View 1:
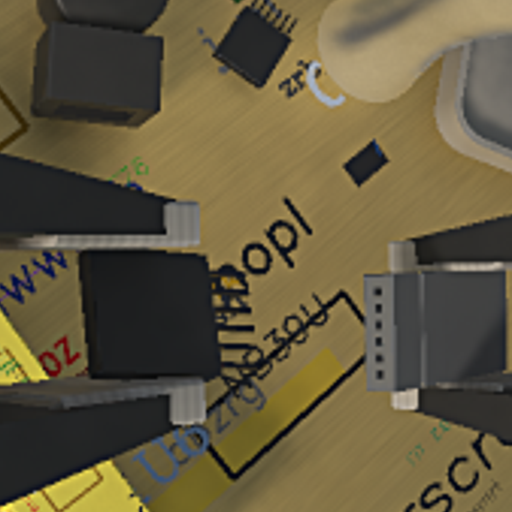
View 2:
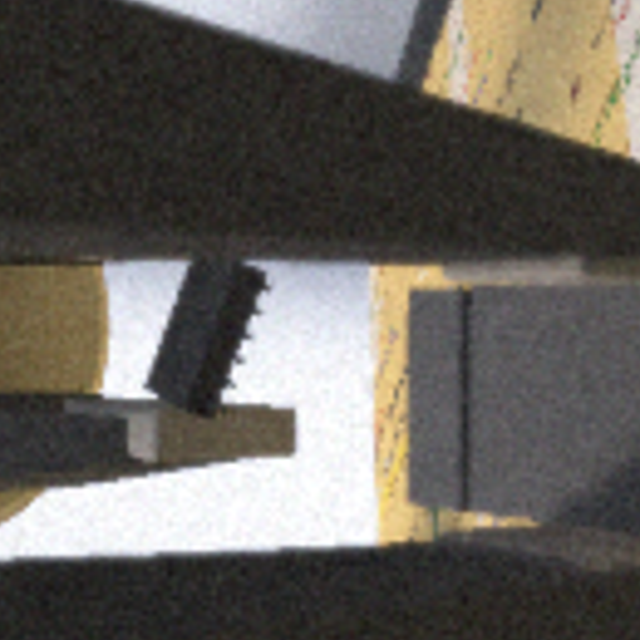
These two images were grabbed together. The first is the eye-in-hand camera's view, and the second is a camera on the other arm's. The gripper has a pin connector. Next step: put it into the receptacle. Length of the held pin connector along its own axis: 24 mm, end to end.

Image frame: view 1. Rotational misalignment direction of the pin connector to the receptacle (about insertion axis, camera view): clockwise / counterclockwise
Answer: counterclockwise

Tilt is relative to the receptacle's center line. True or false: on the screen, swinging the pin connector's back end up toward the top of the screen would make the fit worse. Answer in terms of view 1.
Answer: True

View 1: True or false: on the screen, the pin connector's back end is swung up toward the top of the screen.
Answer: True

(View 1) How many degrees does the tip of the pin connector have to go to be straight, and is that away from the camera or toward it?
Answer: 13°, away from the camera

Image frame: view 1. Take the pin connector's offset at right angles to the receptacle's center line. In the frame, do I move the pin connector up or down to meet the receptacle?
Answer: down

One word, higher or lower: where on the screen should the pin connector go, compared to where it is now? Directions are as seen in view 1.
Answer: lower

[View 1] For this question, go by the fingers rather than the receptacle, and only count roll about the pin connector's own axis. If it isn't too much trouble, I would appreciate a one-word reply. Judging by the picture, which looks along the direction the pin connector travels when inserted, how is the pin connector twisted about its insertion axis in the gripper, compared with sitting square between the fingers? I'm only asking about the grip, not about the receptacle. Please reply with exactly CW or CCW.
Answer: CCW

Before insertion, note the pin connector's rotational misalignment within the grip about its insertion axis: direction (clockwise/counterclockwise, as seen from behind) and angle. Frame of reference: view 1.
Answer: Counterclockwise, 19°

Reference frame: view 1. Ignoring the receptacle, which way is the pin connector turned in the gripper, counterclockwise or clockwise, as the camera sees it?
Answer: It's turned counterclockwise in the gripper.
